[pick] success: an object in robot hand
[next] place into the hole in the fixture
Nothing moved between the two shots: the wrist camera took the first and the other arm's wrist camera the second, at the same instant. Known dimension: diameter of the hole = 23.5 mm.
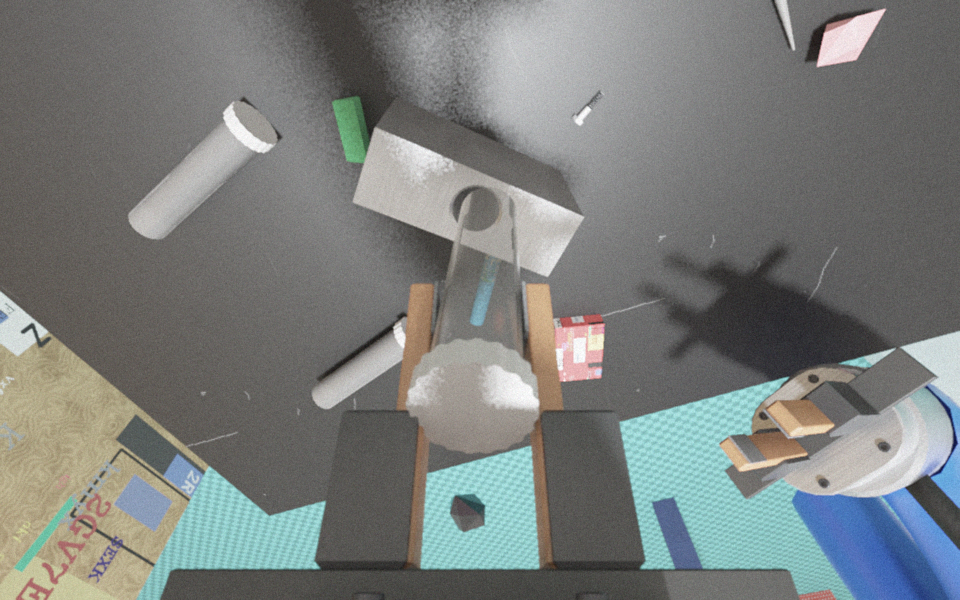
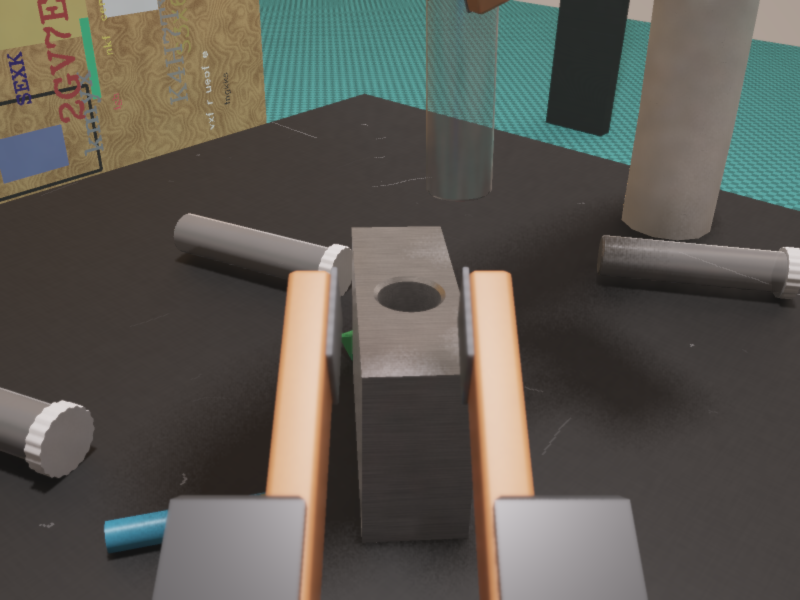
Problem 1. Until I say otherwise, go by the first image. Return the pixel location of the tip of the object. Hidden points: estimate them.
(488, 213)
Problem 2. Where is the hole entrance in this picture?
(475, 211)
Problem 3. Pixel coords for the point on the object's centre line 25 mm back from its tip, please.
(486, 241)
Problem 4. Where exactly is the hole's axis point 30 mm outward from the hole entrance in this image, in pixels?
(476, 238)
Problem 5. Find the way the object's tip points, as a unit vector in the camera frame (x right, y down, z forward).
[0.05, -0.56, 0.83]
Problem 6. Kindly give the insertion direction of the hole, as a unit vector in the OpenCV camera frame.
[-0.02, -0.56, 0.83]
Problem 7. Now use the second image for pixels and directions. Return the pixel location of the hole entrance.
(409, 293)
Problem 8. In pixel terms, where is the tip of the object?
(458, 191)
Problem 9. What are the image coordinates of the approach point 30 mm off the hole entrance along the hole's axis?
(411, 218)
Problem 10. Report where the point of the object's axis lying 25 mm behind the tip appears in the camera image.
(460, 119)
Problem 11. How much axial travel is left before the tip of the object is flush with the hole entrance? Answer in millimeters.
39 mm
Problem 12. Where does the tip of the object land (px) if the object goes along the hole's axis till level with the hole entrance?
(452, 289)
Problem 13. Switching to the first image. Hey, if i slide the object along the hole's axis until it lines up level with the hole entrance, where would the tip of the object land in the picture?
(485, 180)
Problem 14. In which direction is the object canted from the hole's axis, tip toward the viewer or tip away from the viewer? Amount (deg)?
0 degrees
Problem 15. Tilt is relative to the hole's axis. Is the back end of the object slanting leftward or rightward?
It slants leftward.
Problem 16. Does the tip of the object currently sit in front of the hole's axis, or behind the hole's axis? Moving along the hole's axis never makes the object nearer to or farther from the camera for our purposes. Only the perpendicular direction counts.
in front
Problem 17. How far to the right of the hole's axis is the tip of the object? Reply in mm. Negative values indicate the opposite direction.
6
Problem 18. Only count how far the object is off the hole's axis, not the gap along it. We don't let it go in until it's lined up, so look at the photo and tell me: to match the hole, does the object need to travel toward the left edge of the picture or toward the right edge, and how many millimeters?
Toward the left edge, 6 mm
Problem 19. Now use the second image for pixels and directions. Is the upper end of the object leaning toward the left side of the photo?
Yes
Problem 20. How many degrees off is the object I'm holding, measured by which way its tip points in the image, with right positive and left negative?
2°
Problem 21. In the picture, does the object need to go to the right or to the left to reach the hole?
It needs to go to the left.
